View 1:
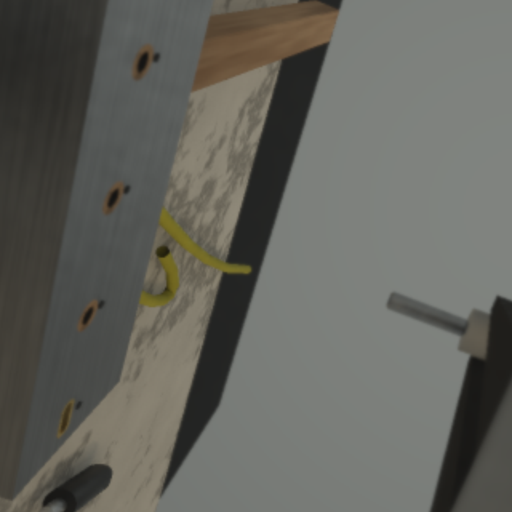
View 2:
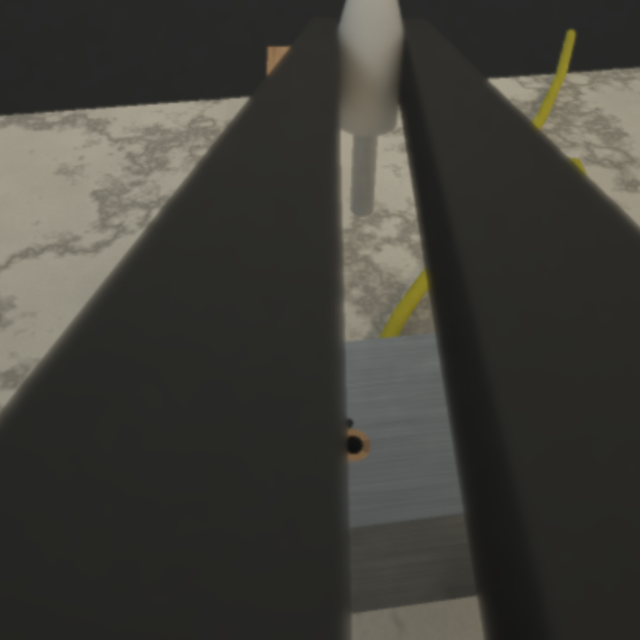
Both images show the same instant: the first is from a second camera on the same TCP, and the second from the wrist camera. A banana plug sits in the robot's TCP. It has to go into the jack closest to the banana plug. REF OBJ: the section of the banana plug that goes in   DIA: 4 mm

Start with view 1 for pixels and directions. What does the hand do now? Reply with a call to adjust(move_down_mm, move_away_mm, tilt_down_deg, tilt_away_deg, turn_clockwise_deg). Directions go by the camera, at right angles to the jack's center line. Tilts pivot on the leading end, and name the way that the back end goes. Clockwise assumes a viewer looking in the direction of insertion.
adjust(0.1, -0.1, -1, 0, 0)
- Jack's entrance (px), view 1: (113, 198)
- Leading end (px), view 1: (388, 299)
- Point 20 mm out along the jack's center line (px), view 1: (208, 233)
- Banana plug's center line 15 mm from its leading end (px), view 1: (453, 324)
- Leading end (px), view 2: (361, 211)
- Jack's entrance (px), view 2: (352, 444)
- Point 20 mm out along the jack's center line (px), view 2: (355, 376)
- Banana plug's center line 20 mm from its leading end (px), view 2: (366, 109)
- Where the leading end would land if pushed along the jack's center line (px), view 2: (352, 444)
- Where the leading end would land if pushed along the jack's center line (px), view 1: (113, 197)
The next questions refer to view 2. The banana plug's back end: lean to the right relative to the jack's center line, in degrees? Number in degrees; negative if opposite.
0
